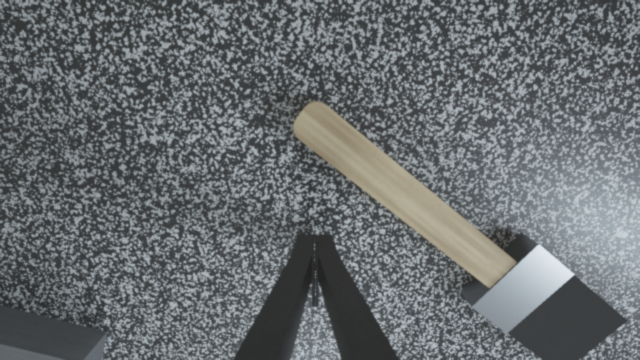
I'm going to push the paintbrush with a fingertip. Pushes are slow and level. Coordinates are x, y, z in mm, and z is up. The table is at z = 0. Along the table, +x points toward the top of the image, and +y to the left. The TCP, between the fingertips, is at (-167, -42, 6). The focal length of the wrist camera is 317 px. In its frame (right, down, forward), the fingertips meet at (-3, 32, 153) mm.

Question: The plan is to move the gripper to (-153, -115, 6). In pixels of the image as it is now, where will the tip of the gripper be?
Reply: (468, 217)

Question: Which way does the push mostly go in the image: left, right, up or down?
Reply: right

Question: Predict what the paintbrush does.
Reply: It slides, and turns clockwise by about 20° (seen from above).

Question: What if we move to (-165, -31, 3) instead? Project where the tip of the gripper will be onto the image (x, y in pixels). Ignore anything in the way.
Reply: (292, 238)

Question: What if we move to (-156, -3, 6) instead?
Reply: (231, 225)

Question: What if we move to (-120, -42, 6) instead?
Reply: (314, 150)

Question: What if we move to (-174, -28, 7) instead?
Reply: (287, 260)
